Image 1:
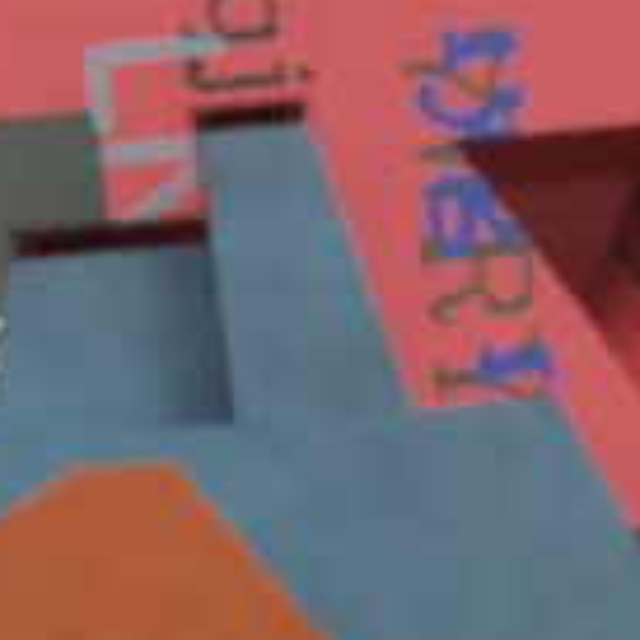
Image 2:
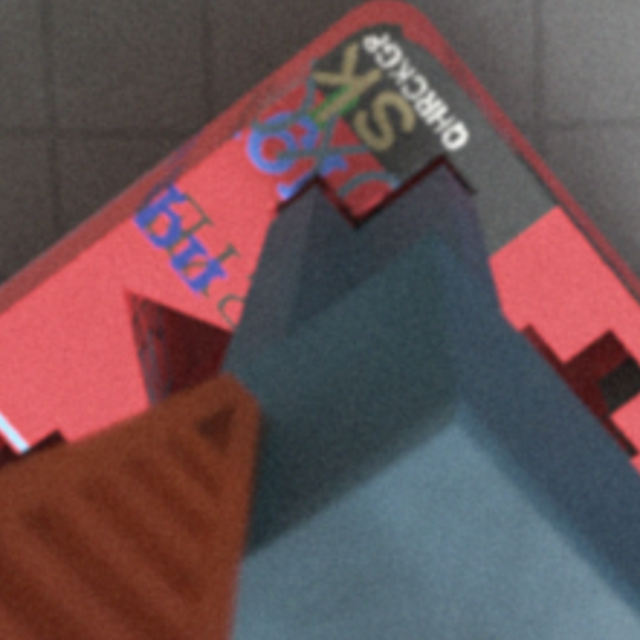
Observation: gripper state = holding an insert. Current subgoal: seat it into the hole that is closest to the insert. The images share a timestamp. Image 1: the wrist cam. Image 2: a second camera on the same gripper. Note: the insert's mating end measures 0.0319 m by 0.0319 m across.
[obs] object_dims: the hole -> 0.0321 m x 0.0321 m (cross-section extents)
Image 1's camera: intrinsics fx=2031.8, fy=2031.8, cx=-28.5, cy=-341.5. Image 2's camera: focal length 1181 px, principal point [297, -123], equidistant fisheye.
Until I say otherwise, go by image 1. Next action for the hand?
It's lined up and straight, so push it straight in.
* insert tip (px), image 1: [171, 292]
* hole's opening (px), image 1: [168, 268]
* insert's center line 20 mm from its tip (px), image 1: [175, 360]
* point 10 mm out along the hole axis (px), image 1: [170, 299]
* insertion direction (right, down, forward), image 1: [0.08, -0.01, 1.00]
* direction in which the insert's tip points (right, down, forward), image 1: [0.08, -0.01, 1.00]
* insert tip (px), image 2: [390, 235]
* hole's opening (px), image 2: [390, 223]
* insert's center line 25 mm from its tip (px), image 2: [391, 282]
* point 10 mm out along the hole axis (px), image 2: [390, 239]
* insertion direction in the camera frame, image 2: [0.07, -0.01, 1.00]
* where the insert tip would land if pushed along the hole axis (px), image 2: [390, 223]
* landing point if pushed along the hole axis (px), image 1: [169, 268]
